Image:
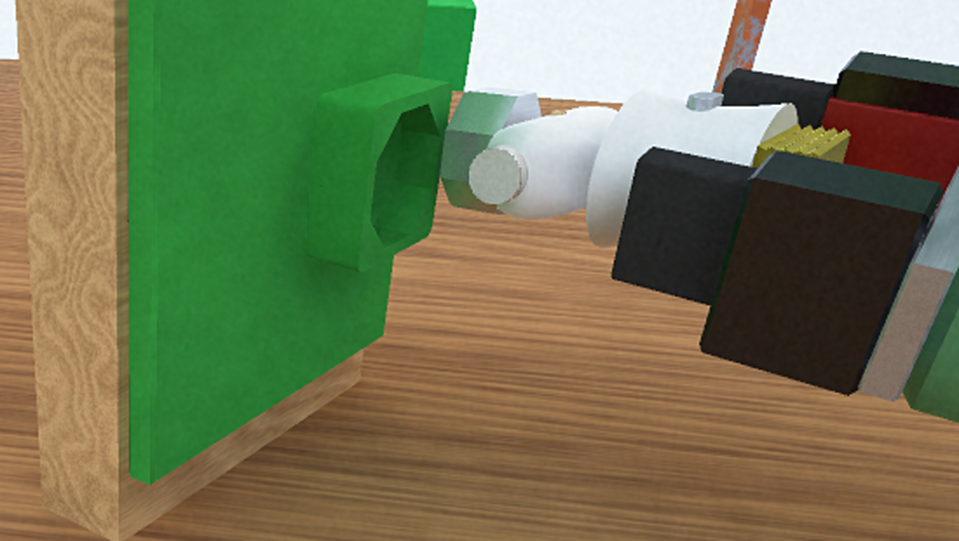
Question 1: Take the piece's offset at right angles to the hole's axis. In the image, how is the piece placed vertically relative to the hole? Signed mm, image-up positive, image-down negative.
+9 mm
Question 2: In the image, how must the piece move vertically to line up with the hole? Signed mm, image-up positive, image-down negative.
-9 mm
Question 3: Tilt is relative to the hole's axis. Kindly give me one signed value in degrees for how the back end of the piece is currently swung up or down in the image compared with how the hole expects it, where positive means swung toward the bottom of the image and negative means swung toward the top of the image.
-3°
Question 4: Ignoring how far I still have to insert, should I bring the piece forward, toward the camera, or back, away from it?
I should bring it forward.
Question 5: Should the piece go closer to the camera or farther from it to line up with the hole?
Closer
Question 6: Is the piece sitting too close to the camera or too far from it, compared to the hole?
Too far
